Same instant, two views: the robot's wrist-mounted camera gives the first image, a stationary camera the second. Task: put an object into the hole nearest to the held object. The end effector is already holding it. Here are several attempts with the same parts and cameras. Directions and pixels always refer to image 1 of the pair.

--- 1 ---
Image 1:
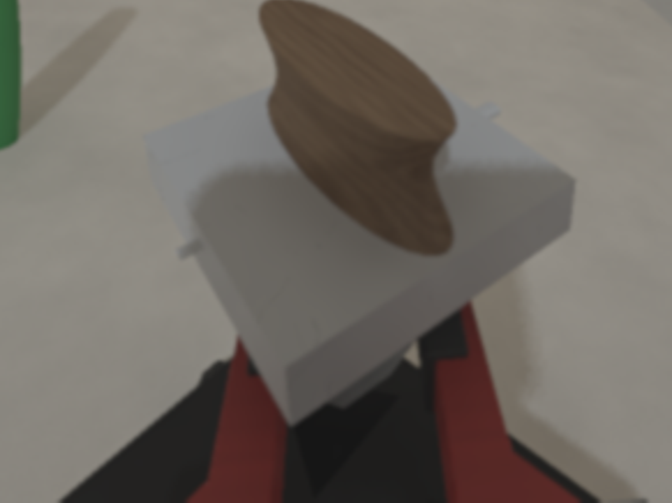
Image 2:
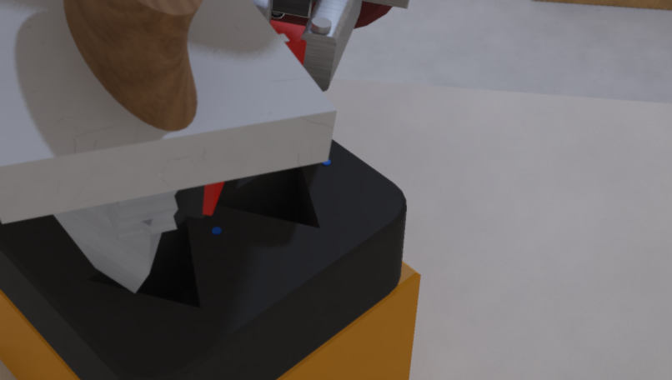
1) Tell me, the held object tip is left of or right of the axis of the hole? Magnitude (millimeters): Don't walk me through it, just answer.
right, 4.5 mm

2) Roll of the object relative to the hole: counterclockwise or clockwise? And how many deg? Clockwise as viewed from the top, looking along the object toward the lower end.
clockwise, 17°

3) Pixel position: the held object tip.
(358,378)

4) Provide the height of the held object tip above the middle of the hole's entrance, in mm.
3.9 mm

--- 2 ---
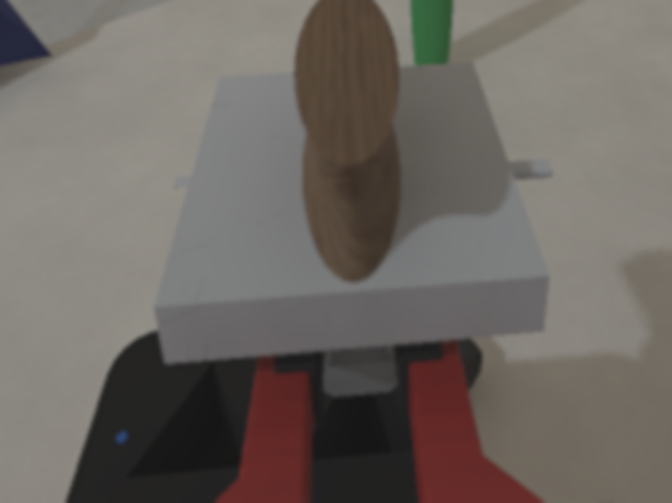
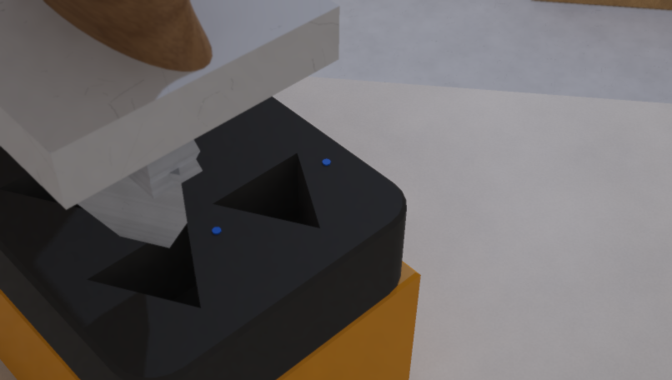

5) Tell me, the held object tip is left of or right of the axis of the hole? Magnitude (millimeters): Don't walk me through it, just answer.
0.0 mm

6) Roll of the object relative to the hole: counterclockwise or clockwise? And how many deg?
0°

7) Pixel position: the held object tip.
(361,378)

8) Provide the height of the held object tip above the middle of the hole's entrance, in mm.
11.5 mm

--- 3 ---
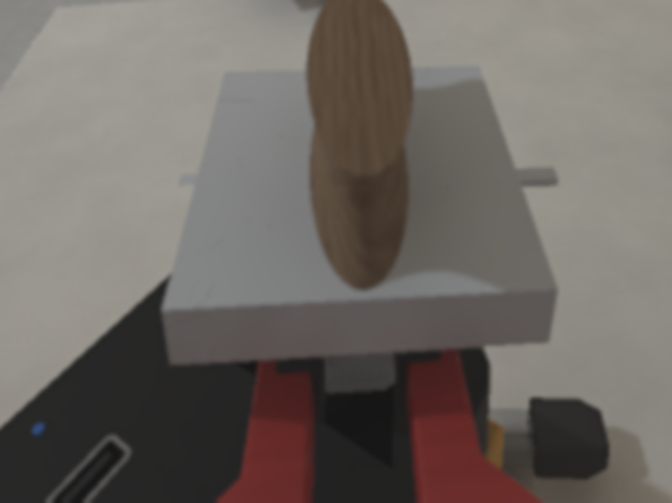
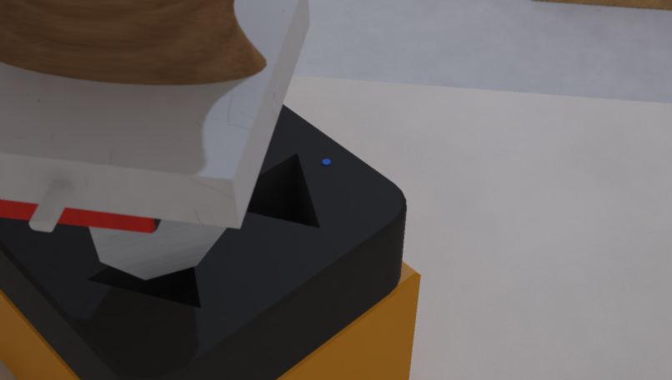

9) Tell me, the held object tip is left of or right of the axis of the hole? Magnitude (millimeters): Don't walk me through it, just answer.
right, 0.2 mm

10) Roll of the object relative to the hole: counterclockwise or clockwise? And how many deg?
counterclockwise, 36°

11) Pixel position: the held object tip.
(356,375)

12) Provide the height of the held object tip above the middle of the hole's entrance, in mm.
2.6 mm

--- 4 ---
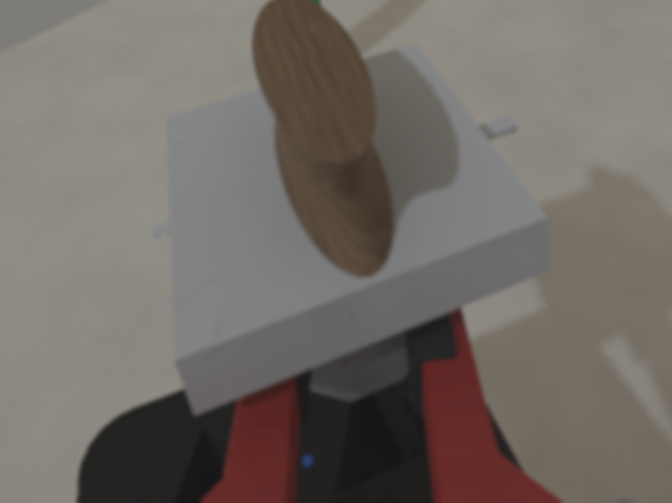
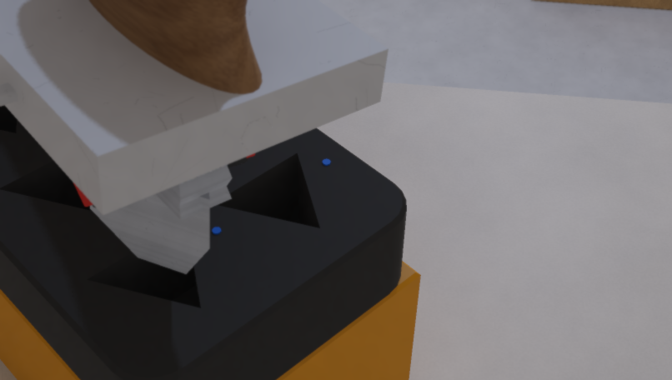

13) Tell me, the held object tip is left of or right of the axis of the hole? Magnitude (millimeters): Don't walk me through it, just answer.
left, 1.9 mm

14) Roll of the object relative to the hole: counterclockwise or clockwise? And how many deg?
clockwise, 4°

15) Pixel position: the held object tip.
(372,376)

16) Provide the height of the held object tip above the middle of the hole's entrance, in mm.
8.2 mm
